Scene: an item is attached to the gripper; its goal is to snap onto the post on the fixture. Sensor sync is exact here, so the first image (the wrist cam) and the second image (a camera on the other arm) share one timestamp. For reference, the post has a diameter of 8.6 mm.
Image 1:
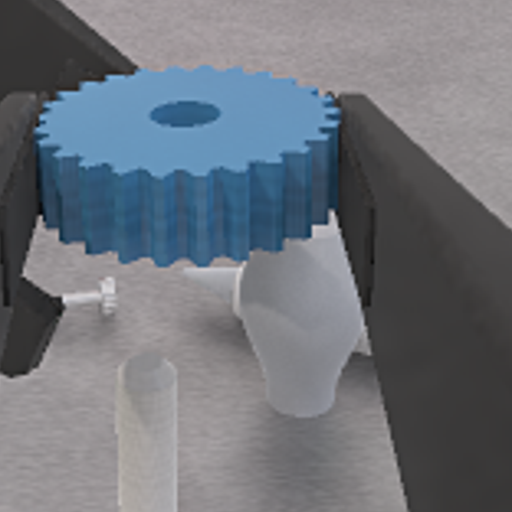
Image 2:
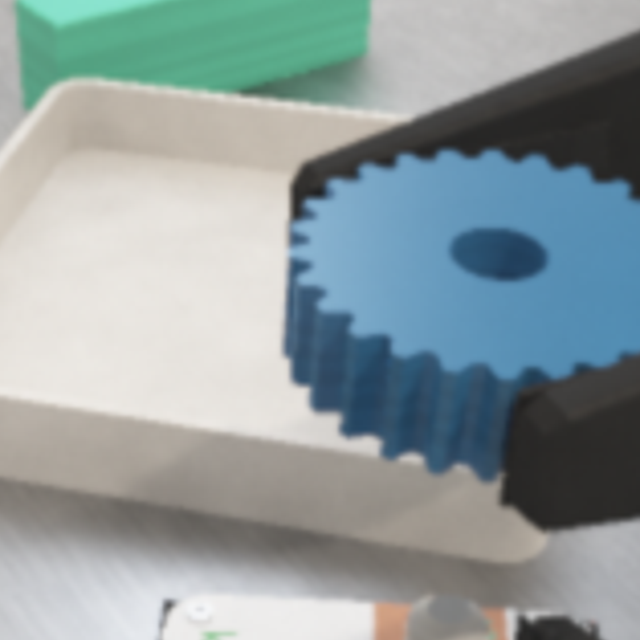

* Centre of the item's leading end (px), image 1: (188, 194)
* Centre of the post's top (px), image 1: (146, 361)
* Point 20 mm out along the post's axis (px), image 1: (144, 233)
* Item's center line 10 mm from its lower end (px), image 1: (185, 122)
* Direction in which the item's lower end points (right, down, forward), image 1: [0.04, 0.95, 0.30]
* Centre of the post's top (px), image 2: (449, 609)
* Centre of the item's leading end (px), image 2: (481, 353)
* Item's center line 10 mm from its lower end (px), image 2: (496, 264)
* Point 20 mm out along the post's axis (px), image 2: (471, 457)
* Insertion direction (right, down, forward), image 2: [0.00, 0.75, 0.66]
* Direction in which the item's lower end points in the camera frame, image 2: [-0.02, 0.73, 0.69]
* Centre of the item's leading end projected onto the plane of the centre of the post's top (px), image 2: (451, 566)
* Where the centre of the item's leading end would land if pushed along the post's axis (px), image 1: (188, 377)

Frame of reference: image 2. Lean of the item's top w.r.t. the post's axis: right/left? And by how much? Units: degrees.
Right, 1.2 deg

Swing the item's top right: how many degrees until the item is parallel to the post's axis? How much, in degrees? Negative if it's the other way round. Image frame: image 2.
-1.2

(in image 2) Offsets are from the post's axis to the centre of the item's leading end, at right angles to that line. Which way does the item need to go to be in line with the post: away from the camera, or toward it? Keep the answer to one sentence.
It needs to go toward the camera.

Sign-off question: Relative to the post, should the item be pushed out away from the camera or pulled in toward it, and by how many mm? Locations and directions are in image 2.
In toward the camera, 6.9 mm

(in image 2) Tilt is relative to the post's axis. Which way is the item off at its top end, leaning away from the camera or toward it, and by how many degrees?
Toward the camera, 1.6°

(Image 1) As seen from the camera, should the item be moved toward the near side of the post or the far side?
far
